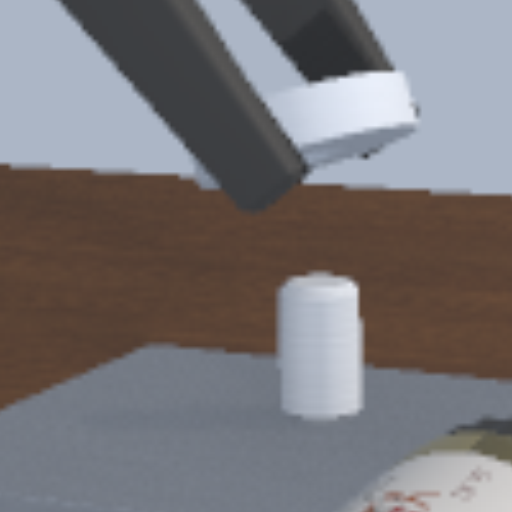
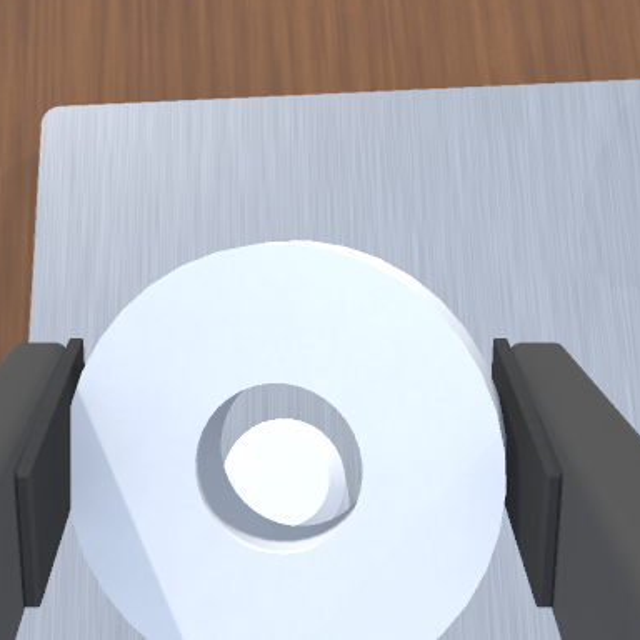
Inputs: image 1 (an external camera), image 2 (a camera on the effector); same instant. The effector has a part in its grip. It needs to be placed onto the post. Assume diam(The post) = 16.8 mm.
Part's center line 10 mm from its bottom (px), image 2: [280, 465]
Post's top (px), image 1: [319, 281]
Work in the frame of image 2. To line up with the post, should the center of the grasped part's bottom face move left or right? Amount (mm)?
Left, 3.7 mm
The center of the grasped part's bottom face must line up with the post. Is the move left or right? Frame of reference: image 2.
Left
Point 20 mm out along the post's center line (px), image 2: [269, 455]
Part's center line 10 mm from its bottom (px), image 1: [296, 111]
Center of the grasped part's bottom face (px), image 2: [297, 447]
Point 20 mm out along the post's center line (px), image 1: [318, 186]
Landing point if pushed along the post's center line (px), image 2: [309, 479]
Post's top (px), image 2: [282, 478]
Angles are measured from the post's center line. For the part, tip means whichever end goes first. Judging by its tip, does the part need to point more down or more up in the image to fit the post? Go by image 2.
down
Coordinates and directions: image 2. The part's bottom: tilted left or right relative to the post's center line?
Right
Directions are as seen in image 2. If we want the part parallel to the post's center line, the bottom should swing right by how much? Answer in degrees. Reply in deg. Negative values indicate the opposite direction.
-6.7
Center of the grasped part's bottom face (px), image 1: [309, 157]
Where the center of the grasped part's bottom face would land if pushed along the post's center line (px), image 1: [310, 284]
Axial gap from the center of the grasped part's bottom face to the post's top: 26.5 mm
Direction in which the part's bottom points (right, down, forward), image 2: [0.18, 0.01, 0.98]
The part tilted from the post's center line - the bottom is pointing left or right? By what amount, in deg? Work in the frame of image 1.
Right, 14.6°
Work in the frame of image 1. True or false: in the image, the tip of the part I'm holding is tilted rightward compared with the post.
True
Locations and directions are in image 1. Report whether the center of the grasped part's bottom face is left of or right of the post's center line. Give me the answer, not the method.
Left
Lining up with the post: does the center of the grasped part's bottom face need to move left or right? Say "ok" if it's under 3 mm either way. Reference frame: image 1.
ok
